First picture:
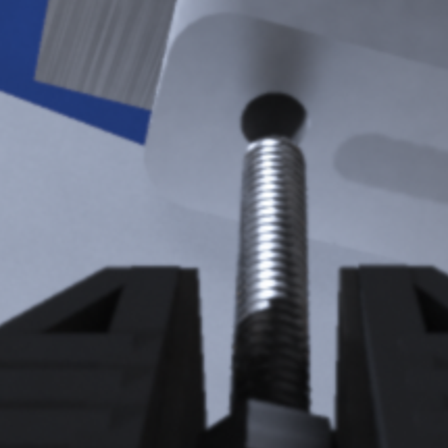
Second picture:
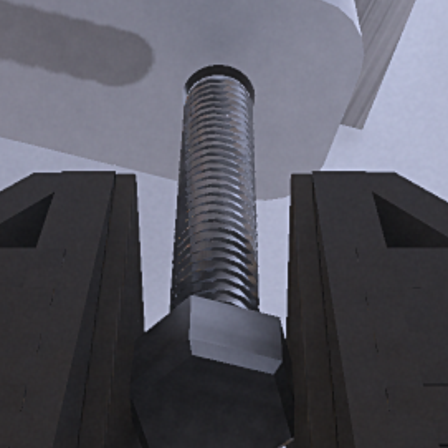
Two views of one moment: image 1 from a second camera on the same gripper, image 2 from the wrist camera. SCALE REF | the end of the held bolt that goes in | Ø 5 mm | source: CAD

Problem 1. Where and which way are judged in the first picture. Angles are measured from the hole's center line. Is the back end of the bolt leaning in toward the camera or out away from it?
away
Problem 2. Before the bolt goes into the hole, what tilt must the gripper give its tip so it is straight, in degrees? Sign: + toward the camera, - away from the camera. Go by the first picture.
-4°
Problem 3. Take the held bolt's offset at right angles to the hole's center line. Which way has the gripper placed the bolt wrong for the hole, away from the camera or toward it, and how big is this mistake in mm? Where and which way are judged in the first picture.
Away from the camera, 1.4 mm.
